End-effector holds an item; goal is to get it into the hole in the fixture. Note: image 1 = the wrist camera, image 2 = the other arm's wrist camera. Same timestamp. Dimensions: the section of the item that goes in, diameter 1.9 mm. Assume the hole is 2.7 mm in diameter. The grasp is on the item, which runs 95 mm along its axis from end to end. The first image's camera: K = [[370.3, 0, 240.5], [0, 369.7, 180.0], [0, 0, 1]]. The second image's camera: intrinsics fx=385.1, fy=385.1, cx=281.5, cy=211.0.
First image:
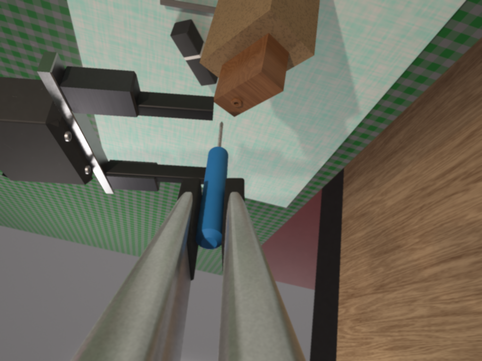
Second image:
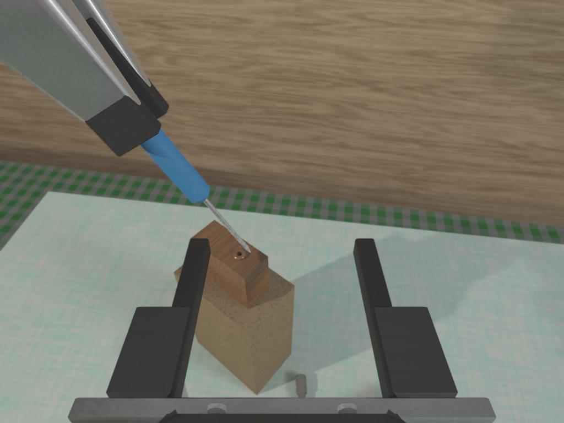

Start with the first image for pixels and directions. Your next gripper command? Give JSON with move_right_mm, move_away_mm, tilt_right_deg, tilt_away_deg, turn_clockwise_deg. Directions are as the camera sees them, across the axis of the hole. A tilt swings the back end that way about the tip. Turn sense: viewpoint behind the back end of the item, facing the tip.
{"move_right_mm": 5.5, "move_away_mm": -6.6, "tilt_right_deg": -4, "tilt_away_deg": 30, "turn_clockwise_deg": 0}
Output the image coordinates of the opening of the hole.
(236, 103)
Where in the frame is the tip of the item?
(221, 121)
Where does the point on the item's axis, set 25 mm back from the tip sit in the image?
(219, 143)
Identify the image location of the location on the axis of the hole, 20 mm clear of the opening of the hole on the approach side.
(229, 134)
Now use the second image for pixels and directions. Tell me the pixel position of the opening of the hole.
(239, 253)
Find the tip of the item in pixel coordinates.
(250, 252)
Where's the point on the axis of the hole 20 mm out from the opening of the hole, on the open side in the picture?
(235, 225)
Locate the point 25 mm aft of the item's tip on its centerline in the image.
(218, 214)
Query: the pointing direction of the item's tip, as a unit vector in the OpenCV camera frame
[0.49, 0.67, 0.56]
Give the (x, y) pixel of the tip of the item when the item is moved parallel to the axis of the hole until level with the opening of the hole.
(251, 264)
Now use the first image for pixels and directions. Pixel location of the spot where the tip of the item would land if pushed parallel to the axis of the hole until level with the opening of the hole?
(224, 108)
